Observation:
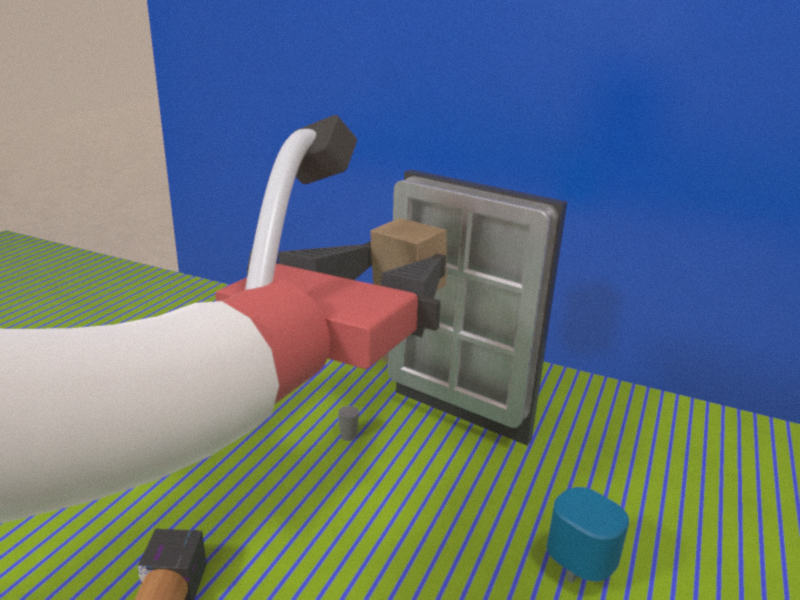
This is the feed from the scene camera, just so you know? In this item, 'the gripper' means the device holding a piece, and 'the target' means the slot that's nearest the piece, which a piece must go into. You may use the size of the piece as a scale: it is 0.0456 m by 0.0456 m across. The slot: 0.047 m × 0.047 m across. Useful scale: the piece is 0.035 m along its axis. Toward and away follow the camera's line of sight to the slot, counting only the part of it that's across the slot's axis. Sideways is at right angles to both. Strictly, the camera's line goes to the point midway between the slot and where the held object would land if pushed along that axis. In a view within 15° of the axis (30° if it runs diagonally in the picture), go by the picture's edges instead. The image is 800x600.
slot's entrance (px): (433, 233)
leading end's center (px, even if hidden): (423, 251)
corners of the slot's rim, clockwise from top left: (409, 199), (460, 211), (456, 267), (407, 253)
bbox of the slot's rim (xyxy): [407, 199, 460, 267]
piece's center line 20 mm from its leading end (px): (407, 259)
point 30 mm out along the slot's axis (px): (412, 243)
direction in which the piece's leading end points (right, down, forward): [0.64, -0.36, 0.68]
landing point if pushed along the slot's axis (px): (436, 244)
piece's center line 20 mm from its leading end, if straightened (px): (409, 258)

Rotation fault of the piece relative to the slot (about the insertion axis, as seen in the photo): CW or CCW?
CCW

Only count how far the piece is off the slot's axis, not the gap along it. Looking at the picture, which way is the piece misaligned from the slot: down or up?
Down

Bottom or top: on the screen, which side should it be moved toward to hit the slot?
top

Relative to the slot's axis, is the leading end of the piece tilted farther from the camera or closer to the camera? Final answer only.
closer

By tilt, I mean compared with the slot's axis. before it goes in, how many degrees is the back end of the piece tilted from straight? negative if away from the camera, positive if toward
-7°

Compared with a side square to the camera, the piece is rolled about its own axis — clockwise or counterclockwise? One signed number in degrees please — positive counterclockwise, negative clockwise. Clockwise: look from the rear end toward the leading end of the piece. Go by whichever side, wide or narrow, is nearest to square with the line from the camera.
-34
